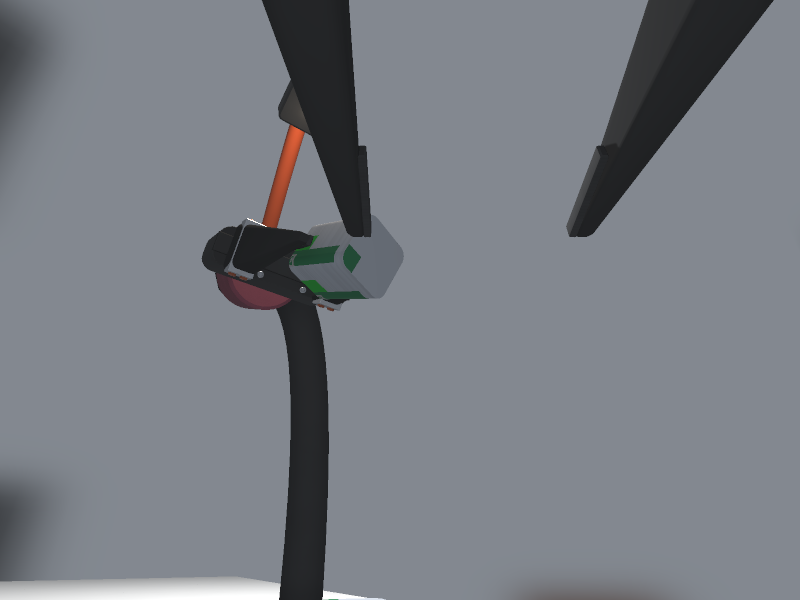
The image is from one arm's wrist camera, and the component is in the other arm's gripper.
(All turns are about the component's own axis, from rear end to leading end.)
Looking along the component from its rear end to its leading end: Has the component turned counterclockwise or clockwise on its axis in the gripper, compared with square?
Counterclockwise
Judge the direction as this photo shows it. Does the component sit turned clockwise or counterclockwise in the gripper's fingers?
Clockwise
